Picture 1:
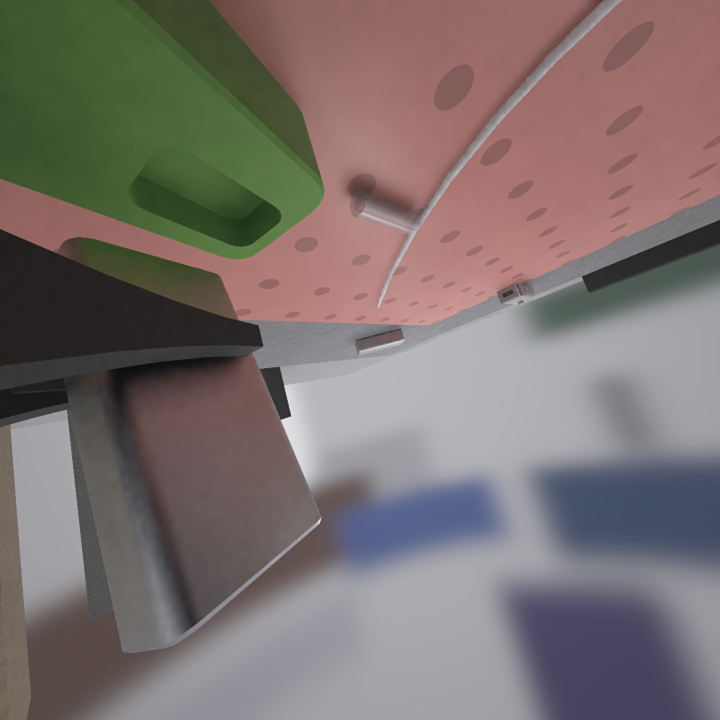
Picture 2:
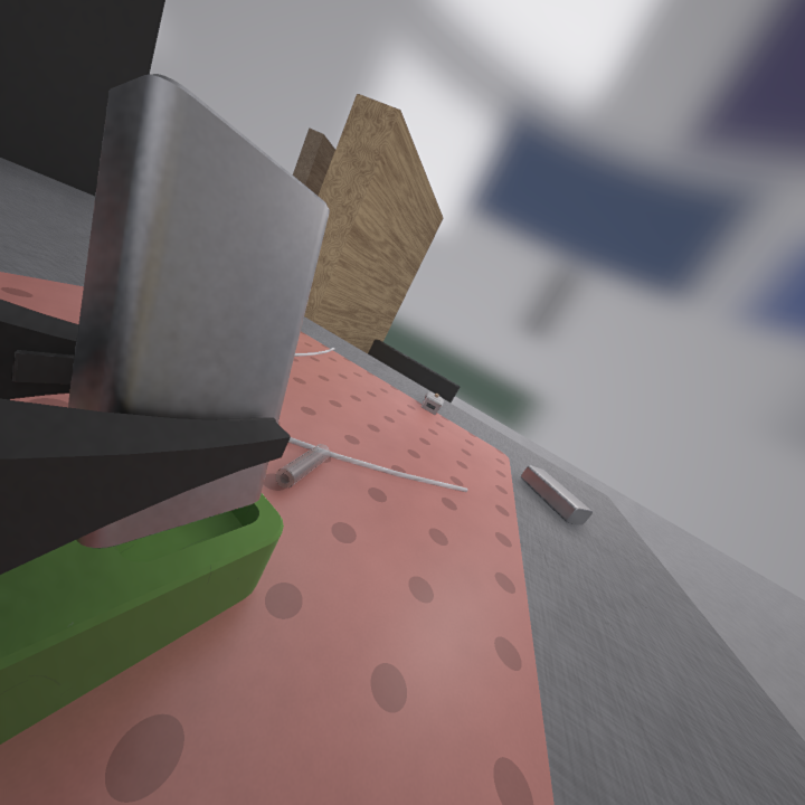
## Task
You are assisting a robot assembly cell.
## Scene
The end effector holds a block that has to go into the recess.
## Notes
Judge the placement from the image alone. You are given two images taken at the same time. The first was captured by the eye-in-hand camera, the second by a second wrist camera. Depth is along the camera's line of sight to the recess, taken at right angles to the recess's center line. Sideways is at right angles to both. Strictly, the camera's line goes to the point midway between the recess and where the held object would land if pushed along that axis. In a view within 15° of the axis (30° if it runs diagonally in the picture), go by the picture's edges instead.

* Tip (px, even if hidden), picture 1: x=146, y=282
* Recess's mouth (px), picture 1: x=215, y=208
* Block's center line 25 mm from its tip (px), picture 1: x=180, y=384
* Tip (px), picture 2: x=173, y=501
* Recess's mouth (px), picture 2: x=191, y=511
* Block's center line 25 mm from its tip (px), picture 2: x=198, y=373
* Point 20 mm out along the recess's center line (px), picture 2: x=214, y=447
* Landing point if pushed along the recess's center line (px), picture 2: x=150, y=568
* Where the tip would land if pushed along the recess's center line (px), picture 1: x=134, y=211
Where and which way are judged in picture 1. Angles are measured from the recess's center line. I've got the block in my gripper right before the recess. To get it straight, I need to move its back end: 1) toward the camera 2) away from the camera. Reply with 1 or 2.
2
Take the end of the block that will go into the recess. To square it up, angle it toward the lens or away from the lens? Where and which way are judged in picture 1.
Toward the lens
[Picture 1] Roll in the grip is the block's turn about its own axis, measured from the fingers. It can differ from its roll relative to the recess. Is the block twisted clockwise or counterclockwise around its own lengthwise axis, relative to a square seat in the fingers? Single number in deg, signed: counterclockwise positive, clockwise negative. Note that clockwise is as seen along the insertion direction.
-0.1
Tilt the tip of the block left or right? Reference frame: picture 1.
Right
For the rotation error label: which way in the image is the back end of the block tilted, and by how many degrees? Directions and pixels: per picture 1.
Right, 7.3°
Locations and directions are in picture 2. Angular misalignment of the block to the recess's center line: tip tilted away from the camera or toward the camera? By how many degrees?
11.0° toward
